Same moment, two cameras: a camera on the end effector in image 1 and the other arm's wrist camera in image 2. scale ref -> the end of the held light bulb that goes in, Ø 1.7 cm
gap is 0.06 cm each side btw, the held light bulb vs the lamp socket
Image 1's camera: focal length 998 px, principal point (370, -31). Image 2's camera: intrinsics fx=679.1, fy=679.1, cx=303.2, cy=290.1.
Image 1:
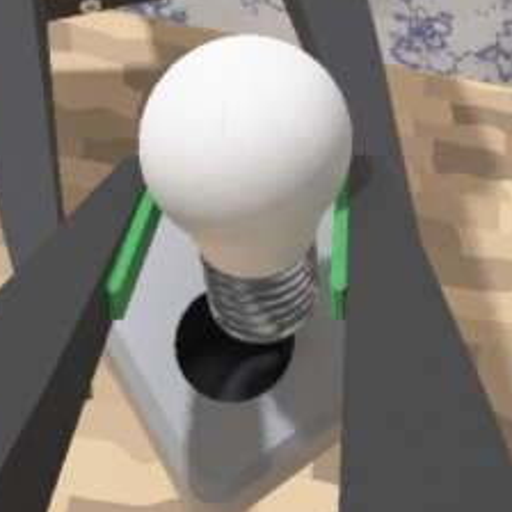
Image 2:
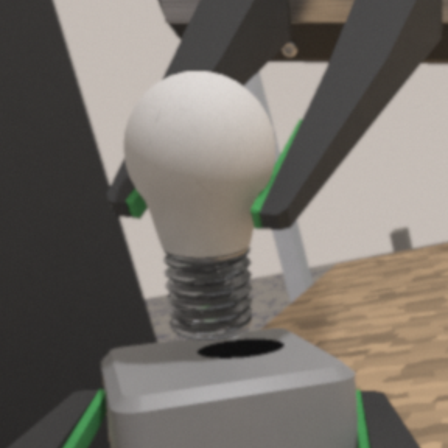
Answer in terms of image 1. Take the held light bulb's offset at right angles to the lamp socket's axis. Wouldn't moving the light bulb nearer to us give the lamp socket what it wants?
Yes

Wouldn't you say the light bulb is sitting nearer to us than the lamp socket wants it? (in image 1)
No

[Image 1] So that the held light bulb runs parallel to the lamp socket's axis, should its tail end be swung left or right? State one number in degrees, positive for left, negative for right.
-7

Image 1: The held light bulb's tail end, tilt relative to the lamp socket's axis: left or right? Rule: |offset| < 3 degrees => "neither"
Left

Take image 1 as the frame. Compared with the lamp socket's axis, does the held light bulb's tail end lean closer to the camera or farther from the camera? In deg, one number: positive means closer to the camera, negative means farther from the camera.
-12

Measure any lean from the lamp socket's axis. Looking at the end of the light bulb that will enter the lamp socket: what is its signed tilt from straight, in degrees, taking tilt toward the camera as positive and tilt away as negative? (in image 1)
12°
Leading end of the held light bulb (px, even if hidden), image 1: (264, 294)
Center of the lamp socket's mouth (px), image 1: (234, 340)
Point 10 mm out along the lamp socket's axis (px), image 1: (236, 316)
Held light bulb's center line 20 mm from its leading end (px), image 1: (255, 212)
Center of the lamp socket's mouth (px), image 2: (240, 348)
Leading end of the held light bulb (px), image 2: (211, 323)
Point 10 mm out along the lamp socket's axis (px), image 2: (237, 300)
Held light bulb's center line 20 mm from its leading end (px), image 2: (205, 227)
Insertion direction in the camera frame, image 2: [0.06, 0.99, 0.14]
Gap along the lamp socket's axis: 6 mm
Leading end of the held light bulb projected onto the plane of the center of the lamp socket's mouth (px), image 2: (213, 353)
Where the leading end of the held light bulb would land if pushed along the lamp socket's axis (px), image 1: (262, 309)

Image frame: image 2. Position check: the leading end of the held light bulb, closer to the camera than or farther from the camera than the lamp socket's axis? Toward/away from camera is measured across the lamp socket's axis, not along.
Closer

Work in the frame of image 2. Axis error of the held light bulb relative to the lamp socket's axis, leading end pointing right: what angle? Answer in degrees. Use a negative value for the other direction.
-1

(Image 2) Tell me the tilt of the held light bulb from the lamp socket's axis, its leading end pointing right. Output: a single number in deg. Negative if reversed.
-1

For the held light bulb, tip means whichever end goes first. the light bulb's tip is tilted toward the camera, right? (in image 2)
no

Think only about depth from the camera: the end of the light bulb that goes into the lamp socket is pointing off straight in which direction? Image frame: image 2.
Away from the camera
